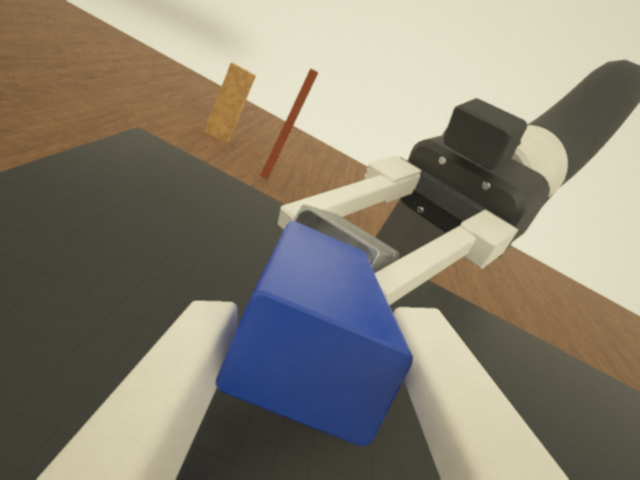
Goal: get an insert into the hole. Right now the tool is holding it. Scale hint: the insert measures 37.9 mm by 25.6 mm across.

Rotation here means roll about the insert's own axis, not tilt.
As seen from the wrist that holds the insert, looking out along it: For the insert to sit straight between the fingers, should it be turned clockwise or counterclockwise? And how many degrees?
22° counterclockwise
